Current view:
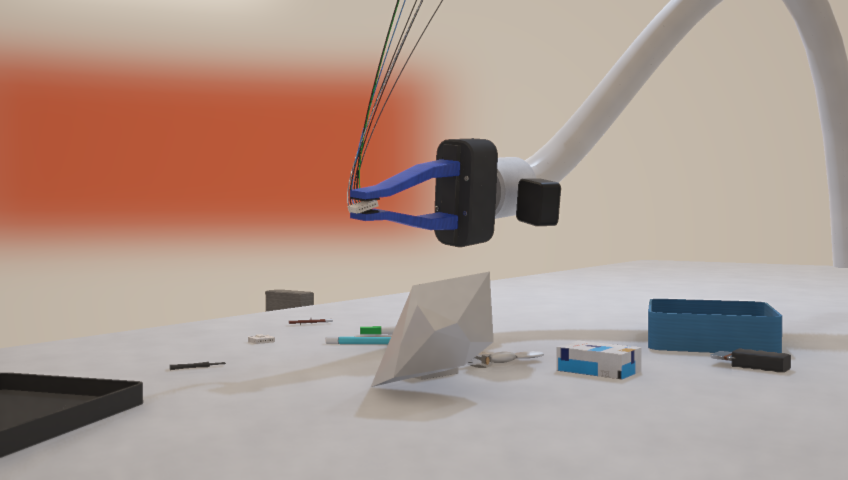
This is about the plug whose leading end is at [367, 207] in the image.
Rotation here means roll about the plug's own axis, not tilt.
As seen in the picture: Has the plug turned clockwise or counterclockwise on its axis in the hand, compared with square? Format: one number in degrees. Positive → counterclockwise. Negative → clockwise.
+16
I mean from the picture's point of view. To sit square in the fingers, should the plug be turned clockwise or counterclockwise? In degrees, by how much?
Clockwise, 16°
